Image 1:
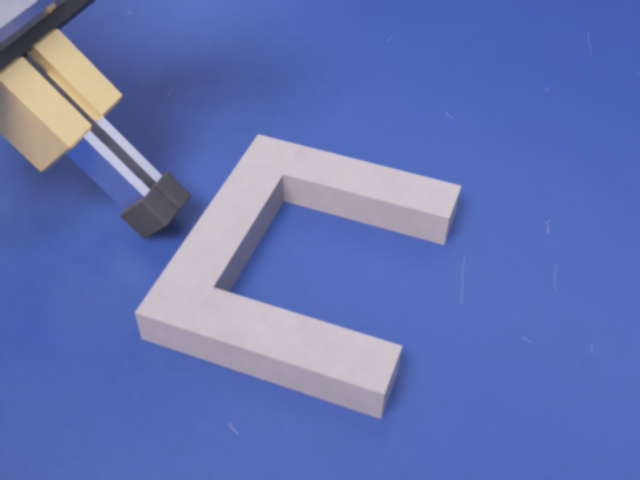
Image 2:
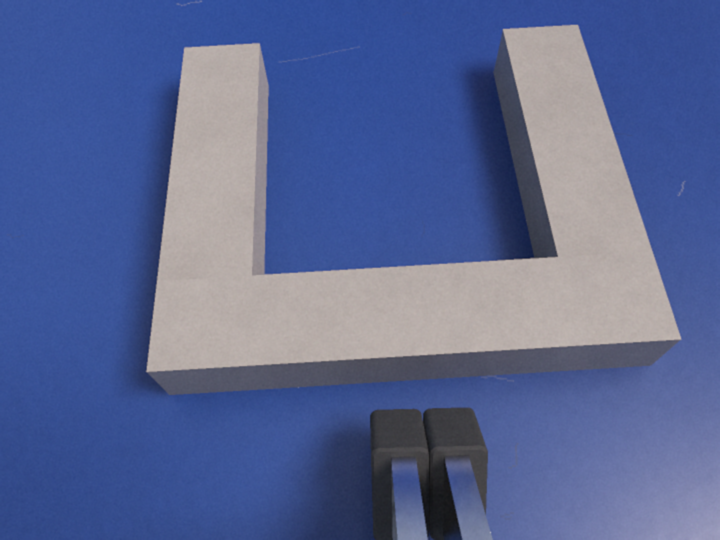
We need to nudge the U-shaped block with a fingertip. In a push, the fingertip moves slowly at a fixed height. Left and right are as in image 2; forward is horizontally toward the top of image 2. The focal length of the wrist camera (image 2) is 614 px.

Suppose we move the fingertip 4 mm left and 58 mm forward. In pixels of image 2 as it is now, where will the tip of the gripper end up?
[396, 211]

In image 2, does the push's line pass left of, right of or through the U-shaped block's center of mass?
Through it

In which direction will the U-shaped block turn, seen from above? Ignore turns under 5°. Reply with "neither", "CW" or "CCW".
neither

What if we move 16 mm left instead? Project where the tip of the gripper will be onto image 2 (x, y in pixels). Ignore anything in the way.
[344, 451]
